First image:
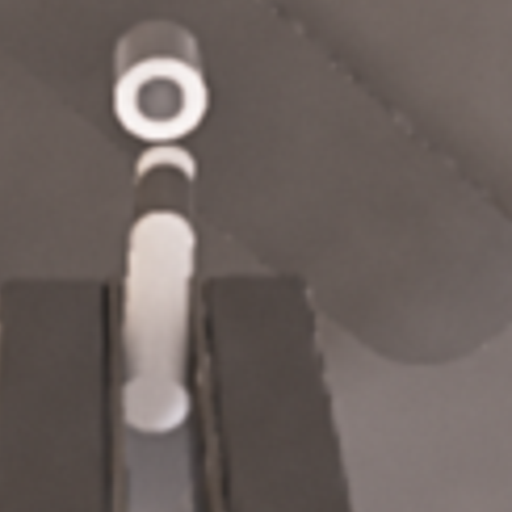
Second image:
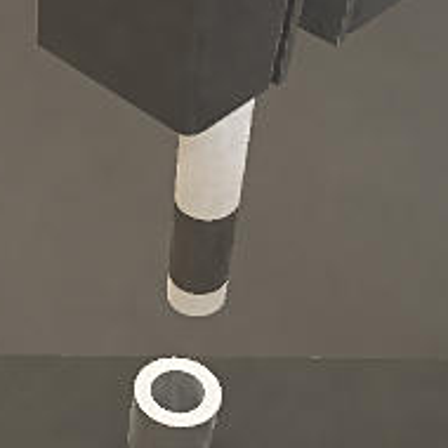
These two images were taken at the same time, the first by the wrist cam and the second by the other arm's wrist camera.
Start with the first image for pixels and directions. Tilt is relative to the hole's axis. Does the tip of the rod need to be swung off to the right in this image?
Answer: No.

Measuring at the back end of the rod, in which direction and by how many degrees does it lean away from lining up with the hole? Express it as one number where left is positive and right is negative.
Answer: +4°

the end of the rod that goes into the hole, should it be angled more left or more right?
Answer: left
